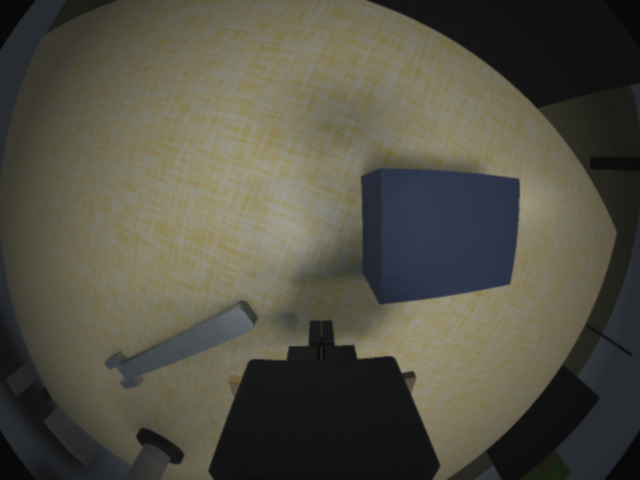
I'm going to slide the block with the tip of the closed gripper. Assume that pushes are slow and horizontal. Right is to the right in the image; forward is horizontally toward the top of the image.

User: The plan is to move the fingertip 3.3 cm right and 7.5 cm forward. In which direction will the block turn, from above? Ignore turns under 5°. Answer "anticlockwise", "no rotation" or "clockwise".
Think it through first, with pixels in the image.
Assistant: The push goes from [321, 336] to [377, 225].
In the image, it goes mostly up.
The center of mass is at [441, 229]. Projected to the push's height, it's at [434, 227].
The push's line passes left of the center of mass.
Pushing up, left of the center of mass, turns it clockwise.
Answer: clockwise
